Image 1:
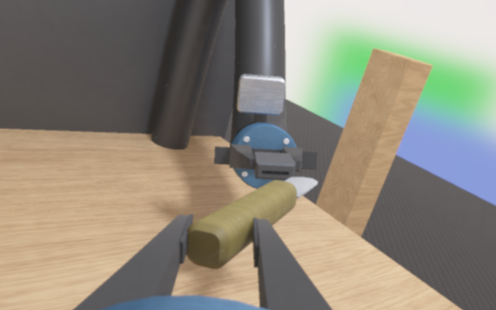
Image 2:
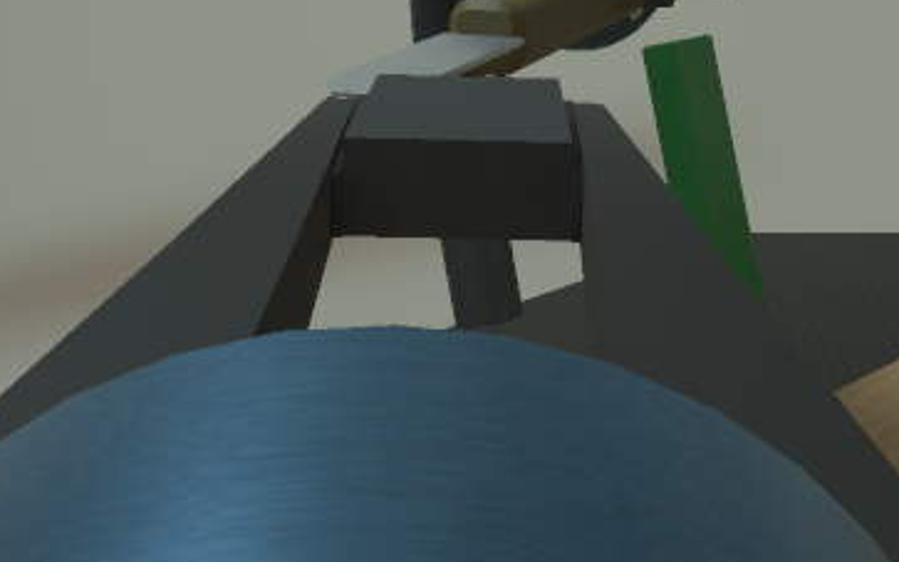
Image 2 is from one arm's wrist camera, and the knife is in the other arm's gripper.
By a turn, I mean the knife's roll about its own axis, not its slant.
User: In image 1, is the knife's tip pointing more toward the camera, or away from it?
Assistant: away
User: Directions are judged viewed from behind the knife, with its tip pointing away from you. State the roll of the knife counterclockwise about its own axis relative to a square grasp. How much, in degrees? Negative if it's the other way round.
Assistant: -2
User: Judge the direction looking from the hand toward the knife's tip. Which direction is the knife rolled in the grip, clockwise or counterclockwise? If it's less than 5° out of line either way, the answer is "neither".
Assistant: neither
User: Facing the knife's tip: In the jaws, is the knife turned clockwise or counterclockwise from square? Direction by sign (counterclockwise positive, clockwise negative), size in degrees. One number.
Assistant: 2
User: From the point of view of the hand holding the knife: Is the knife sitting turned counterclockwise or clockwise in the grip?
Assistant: clockwise
